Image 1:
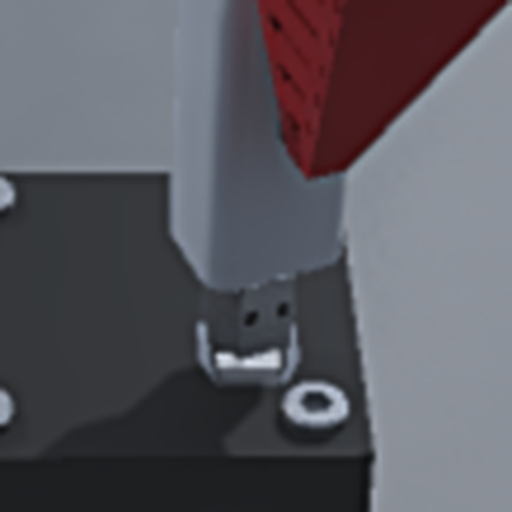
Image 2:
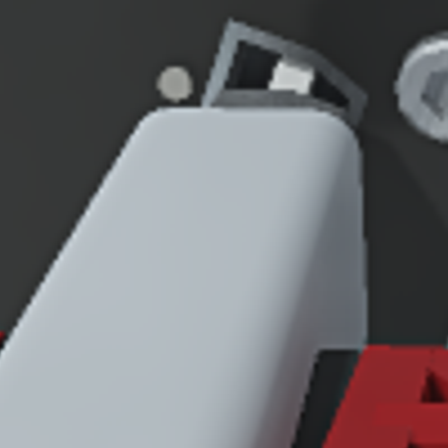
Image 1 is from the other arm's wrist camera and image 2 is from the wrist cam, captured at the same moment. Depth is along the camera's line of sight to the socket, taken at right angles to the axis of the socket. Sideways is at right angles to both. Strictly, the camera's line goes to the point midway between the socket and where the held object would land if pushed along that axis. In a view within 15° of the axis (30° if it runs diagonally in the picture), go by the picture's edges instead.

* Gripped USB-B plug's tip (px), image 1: [250, 332]
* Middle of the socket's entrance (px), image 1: [248, 354]
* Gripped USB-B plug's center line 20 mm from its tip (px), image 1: [258, 182]
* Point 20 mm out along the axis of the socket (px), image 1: [256, 206]
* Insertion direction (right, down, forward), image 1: [-0.01, 0.81, 0.58]
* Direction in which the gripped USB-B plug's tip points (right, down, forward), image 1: [-0.01, 0.81, 0.58]
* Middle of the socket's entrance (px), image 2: [277, 119]
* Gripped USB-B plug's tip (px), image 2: [285, 151]
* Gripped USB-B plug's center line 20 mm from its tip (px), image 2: [226, 301]
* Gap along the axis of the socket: 4.0 mm
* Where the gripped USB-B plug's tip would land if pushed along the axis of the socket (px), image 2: [295, 127]
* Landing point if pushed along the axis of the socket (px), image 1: [248, 361]
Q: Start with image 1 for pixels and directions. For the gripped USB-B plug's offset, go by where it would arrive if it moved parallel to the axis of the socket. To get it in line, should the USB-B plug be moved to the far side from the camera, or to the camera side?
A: To the far side from the camera, 1.2 mm.
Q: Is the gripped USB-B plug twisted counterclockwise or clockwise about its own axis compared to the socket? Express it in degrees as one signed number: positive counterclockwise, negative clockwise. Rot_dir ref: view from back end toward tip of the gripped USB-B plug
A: +20
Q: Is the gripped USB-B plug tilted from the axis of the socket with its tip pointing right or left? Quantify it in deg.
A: 0°
